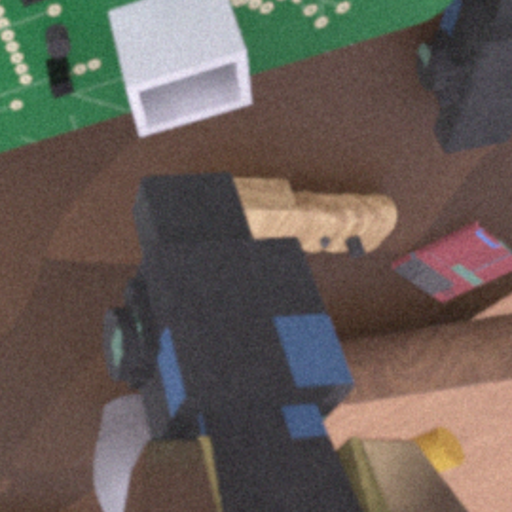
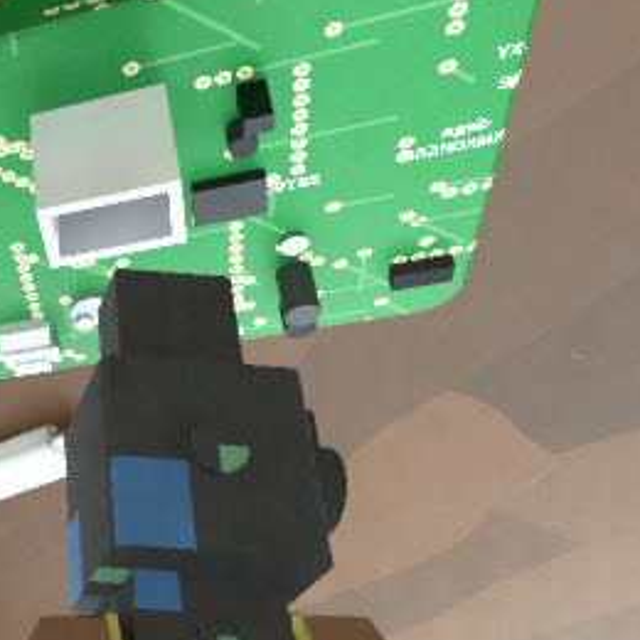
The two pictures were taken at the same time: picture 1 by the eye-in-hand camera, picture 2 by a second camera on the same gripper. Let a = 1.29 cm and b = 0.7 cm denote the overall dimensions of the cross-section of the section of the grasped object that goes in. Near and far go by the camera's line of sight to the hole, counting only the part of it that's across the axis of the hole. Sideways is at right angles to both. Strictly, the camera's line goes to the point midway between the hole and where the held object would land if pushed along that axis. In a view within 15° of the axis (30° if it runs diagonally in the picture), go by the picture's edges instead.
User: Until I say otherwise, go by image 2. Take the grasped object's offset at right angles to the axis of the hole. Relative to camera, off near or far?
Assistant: Near
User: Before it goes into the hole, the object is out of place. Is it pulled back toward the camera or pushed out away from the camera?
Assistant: Pulled back
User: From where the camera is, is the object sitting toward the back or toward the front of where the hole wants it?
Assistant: front
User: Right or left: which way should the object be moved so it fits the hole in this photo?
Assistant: left
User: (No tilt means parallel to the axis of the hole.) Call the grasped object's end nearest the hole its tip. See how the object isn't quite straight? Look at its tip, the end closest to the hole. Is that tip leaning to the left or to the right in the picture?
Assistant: Right
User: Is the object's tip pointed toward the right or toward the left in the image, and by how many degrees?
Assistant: Toward the right, 2°
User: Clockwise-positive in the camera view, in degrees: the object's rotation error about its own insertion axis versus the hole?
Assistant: 22°
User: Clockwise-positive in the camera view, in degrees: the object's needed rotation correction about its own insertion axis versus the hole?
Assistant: -22°
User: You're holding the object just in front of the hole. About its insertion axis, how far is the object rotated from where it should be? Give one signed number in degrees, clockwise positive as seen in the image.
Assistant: +22°
